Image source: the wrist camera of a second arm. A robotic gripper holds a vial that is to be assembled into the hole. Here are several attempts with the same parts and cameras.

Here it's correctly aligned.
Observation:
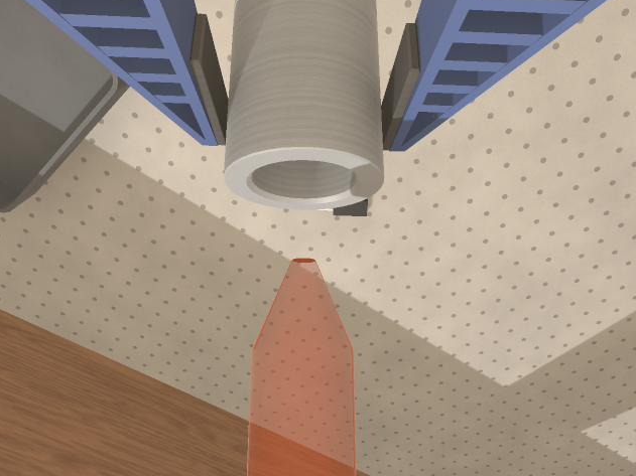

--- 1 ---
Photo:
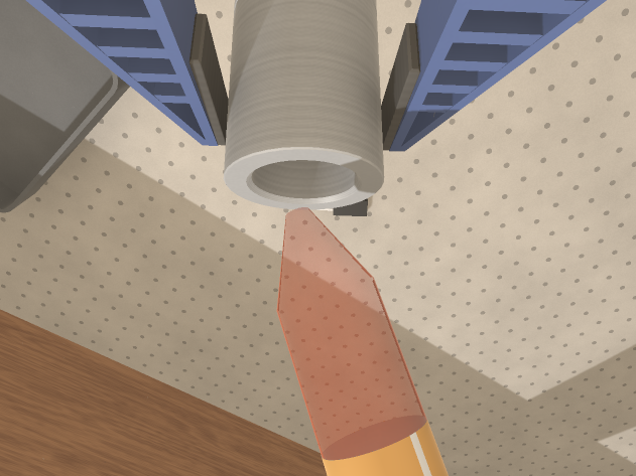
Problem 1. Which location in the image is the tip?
[297, 212]
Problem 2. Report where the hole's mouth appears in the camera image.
[304, 185]
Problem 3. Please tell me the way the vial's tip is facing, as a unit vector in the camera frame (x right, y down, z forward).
[-0.32, -0.91, 0.25]

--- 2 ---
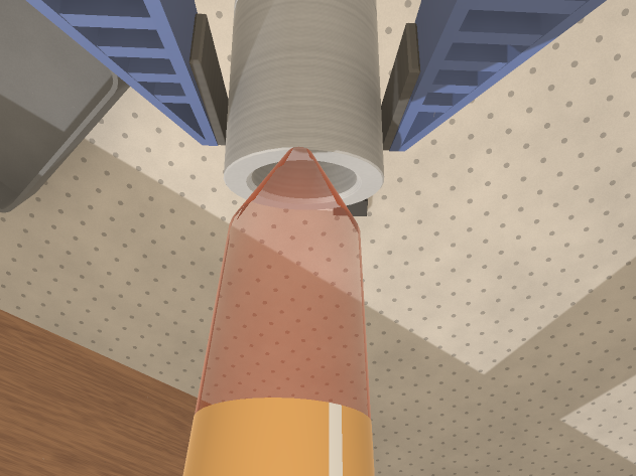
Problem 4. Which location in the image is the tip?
[299, 157]
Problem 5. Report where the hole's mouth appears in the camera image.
[304, 185]
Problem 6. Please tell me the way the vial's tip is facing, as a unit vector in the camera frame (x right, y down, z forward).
[0.01, -0.79, 0.61]

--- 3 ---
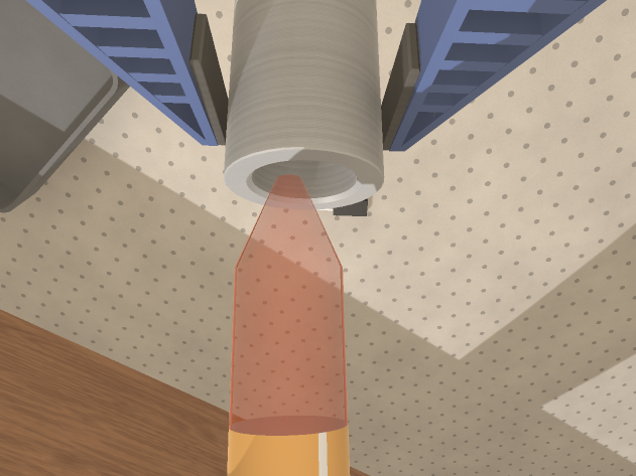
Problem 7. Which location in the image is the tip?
[289, 179]
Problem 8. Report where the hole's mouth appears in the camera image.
[304, 185]
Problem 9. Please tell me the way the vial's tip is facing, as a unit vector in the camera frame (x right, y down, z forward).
[-0.02, -0.96, 0.26]

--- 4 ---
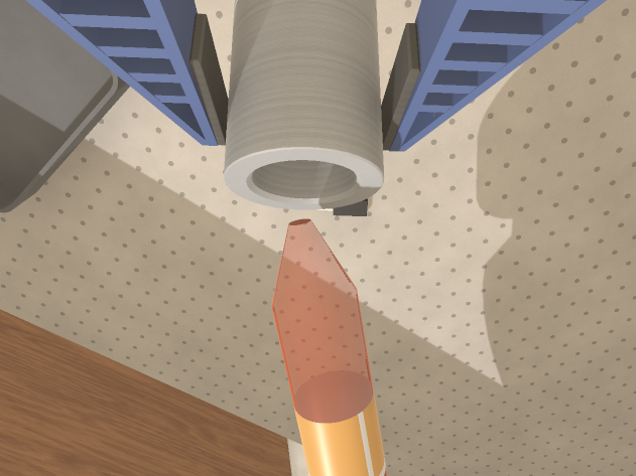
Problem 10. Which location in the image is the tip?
[299, 222]
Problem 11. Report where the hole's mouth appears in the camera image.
[304, 185]
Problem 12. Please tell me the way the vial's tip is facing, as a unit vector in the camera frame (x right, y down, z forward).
[-0.17, -0.95, -0.27]

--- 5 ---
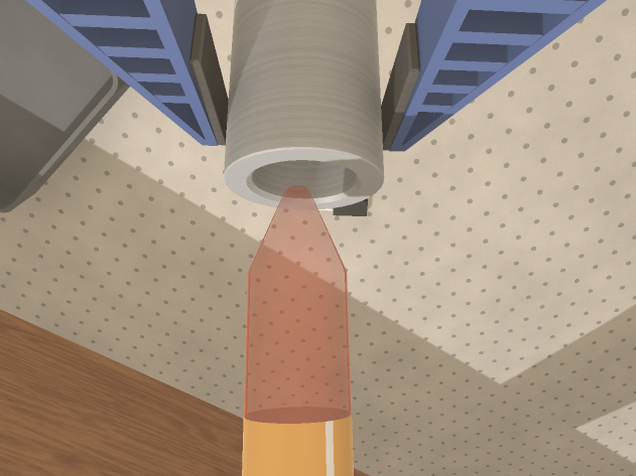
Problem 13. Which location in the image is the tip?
[297, 189]
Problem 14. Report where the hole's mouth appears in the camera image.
[304, 185]
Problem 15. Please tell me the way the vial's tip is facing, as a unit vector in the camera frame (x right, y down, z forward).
[-0.02, -0.97, 0.25]

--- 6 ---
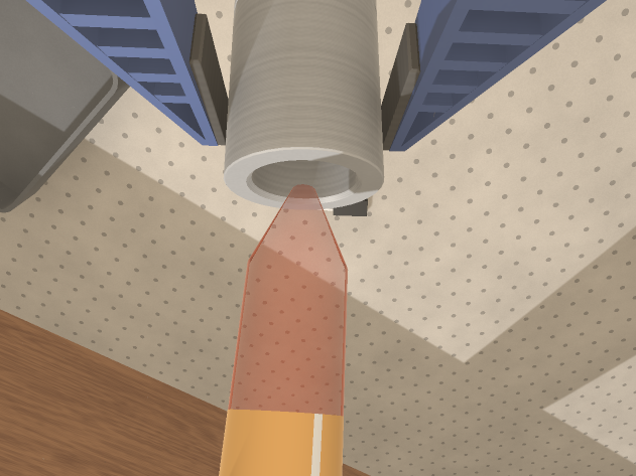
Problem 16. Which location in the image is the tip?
[304, 190]
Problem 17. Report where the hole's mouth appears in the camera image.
[304, 185]
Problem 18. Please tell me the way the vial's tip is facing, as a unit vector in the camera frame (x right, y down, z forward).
[0.05, -0.91, 0.41]

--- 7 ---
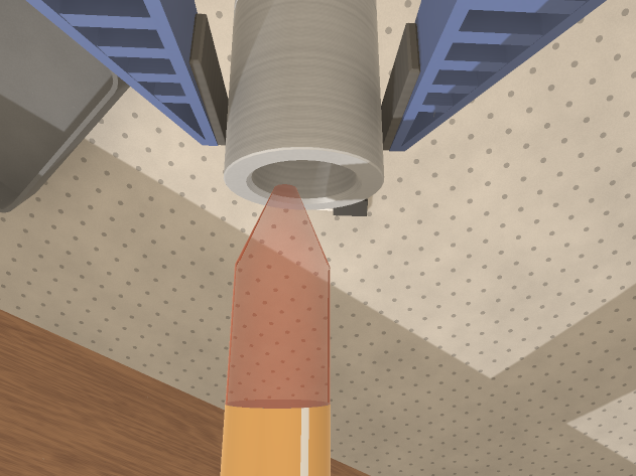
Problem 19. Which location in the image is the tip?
[285, 188]
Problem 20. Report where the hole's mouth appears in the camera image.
[304, 185]
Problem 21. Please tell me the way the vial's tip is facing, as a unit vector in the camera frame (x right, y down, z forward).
[0.01, -0.96, 0.29]
